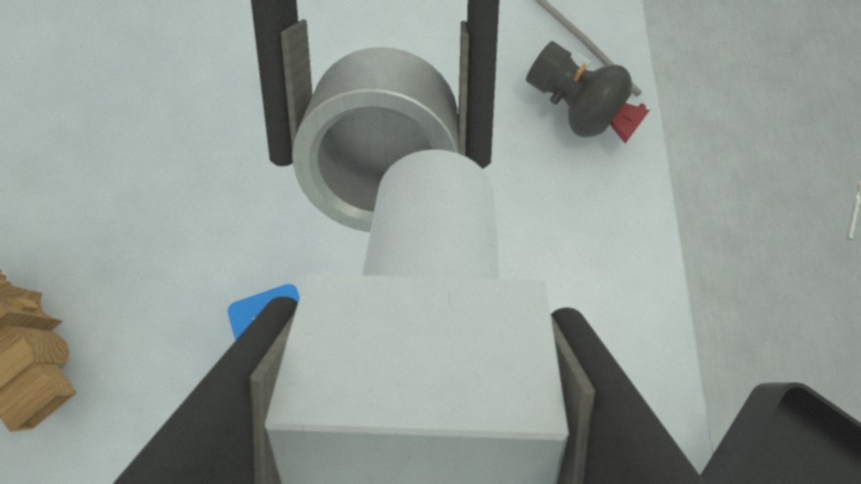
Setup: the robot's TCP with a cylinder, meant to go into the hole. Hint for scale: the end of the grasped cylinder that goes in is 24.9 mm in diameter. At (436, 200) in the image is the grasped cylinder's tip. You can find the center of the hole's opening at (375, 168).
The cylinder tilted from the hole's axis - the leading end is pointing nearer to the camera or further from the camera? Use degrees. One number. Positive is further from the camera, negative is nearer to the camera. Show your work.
Leading end at (436, 200)
50 mm back along its center line: (424, 390)
If it were straight, that would be at (429, 387)
The difference has a component of 3.3 px further from the camera
At about 4.28 px/mm, that's 3.3 / 4.28 = 0.8 mm
Its back end leans asin(0.8 / 50) = 1° that way, so its leading end points nearer to the camera
Answer: -1
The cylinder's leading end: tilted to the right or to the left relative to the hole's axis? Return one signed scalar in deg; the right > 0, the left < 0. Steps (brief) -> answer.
Leading end at (436, 200)
50 mm back along its center line: (424, 390)
If it were straight, that would be at (429, 387)
The difference has a component of 4.5 px to the left
At about 6.62 px/mm, that's 4.5 / 6.62 = 0.7 mm
Its back end leans asin(0.7 / 50) = 1° that way, so its leading end points to the right
Answer: +1
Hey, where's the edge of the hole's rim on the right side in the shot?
(434, 174)
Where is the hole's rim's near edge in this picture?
(379, 114)
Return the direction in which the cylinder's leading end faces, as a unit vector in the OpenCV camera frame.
[0.04, -0.63, 0.78]
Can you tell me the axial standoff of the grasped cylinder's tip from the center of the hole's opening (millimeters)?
9.8 mm
